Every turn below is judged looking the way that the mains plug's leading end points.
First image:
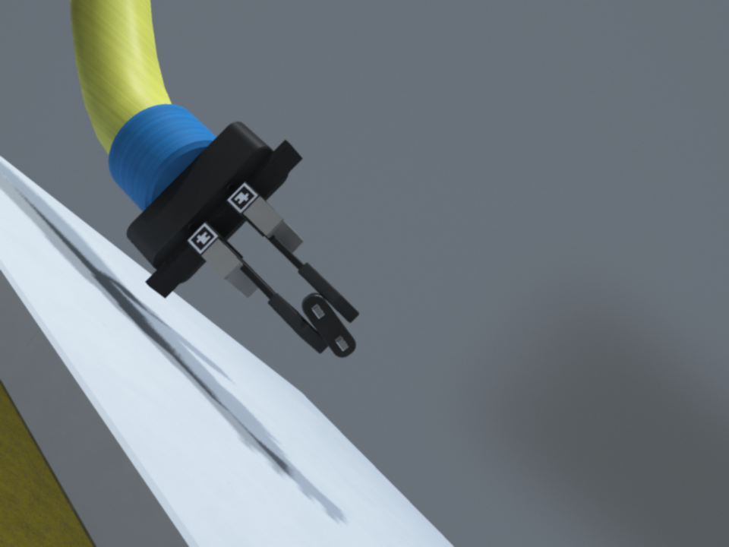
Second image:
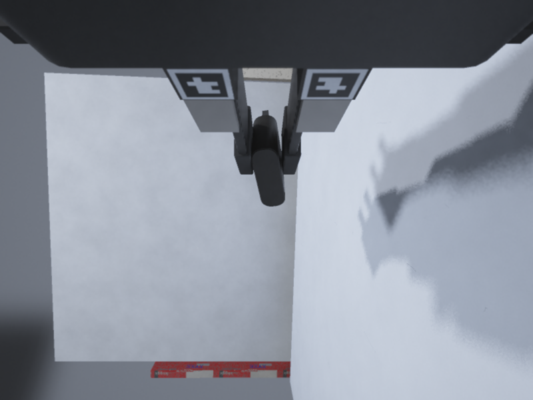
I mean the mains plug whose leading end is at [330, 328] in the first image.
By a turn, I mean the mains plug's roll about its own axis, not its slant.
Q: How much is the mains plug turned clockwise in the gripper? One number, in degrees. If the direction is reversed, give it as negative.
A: -9.2

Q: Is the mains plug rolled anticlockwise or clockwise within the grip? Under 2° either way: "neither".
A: anticlockwise
